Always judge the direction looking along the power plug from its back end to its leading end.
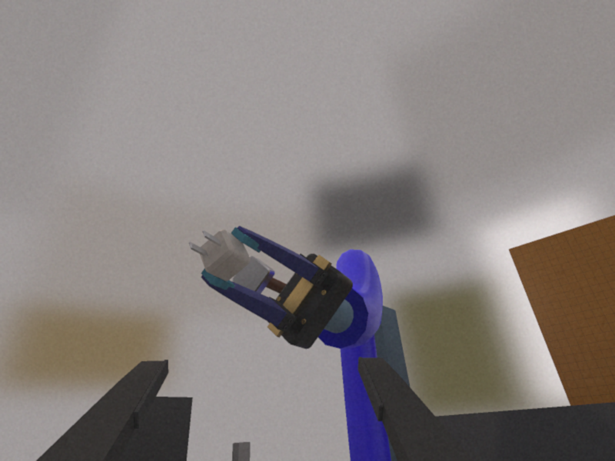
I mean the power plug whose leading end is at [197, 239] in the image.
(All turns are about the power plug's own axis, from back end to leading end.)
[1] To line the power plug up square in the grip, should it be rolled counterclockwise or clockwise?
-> Clockwise
